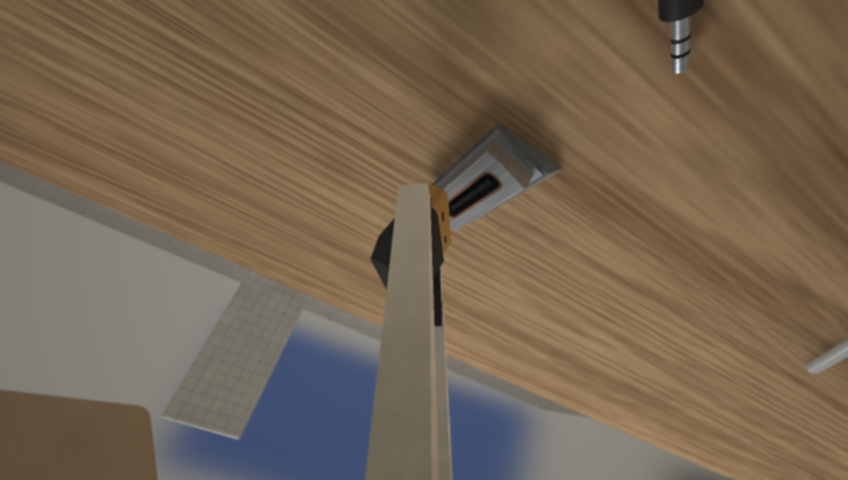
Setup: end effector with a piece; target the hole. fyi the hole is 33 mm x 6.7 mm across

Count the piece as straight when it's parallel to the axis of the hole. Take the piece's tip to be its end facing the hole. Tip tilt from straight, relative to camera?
9° toward the camera.

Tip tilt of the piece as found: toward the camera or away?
As found, the tip is tilted 9° toward the camera.

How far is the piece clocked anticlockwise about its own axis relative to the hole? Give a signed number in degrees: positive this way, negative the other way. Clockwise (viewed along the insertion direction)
34

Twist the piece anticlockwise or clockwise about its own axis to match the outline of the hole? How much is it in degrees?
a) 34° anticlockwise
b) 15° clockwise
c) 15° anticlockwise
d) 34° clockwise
d

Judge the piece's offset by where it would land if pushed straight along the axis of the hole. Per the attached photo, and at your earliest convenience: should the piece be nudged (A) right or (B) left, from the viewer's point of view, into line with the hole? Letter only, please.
A

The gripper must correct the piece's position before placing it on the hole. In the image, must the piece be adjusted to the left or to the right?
To the right

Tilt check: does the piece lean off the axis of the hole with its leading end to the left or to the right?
right

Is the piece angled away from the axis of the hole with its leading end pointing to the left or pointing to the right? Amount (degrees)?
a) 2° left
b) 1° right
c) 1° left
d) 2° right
d

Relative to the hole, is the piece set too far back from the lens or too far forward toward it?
Too far forward toward the lens, 3.4 mm.
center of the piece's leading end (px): [442, 217]
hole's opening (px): [468, 197]
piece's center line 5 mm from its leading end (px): [434, 227]
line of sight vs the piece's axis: 64°
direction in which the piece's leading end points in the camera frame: [0.58, -0.73, 0.36]
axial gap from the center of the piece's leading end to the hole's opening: 16.9 mm
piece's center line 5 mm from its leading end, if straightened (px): [435, 226]
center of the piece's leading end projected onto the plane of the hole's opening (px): [464, 187]
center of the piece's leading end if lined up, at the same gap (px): [447, 227]
